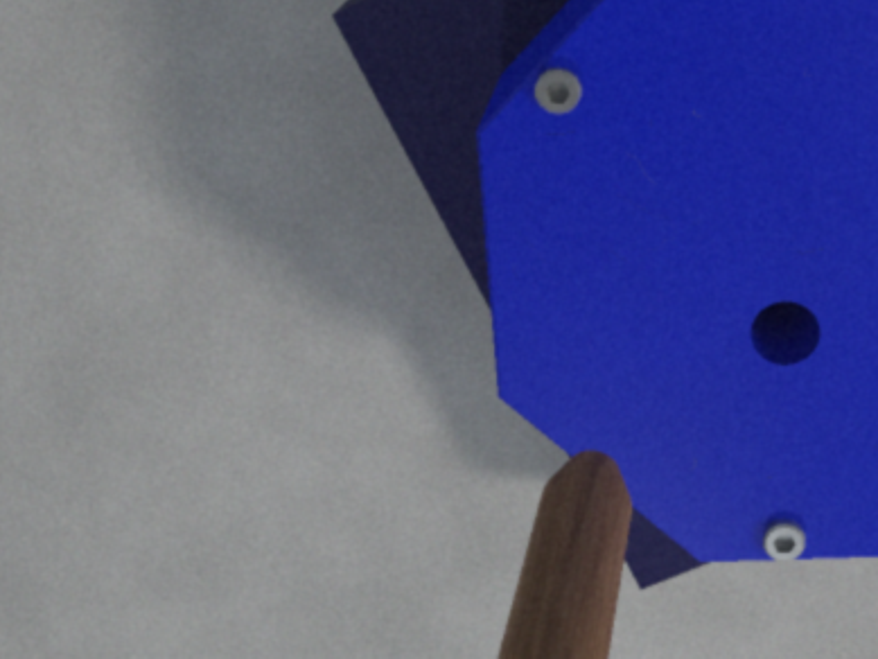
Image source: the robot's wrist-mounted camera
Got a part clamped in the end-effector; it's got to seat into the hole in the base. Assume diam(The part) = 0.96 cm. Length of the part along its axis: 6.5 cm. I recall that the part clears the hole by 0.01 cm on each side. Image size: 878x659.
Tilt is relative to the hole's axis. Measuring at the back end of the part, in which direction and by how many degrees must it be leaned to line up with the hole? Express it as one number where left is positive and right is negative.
-4°
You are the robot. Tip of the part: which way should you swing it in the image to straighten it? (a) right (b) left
b
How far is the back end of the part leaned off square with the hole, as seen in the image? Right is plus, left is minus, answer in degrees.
-4°
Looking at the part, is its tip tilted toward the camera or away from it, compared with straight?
toward
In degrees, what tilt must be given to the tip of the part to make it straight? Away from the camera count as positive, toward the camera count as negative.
+2°
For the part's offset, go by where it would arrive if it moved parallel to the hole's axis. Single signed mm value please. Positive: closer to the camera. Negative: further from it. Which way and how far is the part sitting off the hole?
7.3
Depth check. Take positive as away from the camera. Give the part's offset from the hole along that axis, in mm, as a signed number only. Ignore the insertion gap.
-7.3
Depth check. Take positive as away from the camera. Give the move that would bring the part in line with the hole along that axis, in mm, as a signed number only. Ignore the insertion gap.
+7.3
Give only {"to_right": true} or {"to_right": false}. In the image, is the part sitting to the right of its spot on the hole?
{"to_right": false}
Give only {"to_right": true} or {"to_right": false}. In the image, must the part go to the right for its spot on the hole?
{"to_right": true}
